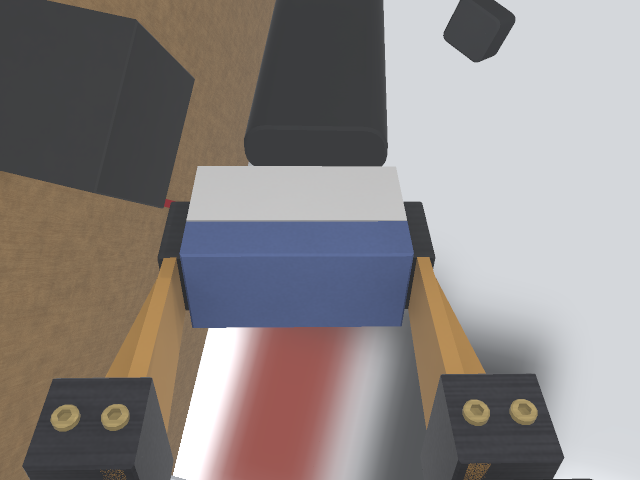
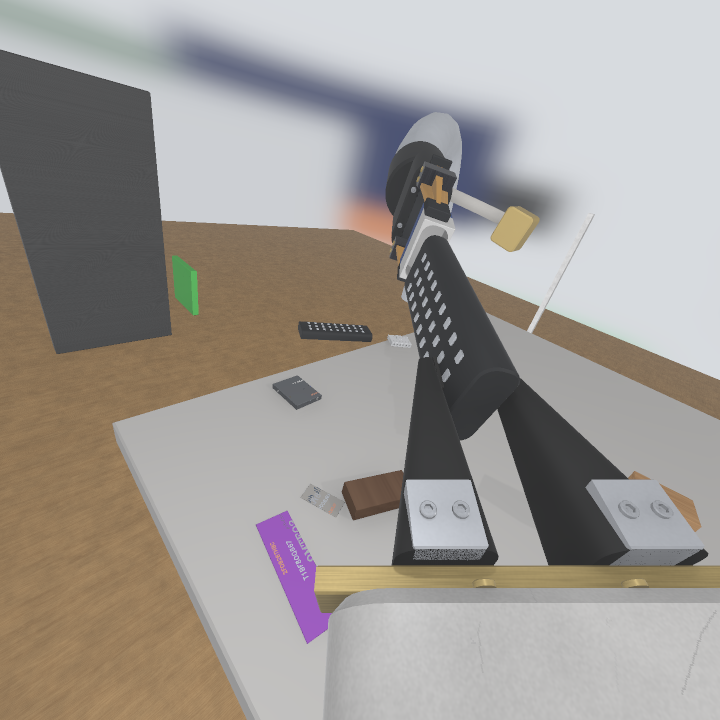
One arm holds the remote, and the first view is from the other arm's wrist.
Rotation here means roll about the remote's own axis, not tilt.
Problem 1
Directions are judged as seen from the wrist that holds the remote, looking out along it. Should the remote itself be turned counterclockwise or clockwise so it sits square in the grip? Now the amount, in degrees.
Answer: 19° counterclockwise
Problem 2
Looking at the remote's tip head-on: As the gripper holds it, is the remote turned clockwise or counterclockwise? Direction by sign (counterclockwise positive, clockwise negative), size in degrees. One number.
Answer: 19
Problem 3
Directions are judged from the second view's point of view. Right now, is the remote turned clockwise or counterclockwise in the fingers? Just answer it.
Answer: Clockwise
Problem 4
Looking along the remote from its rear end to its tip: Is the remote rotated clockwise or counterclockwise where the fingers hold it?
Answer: Clockwise
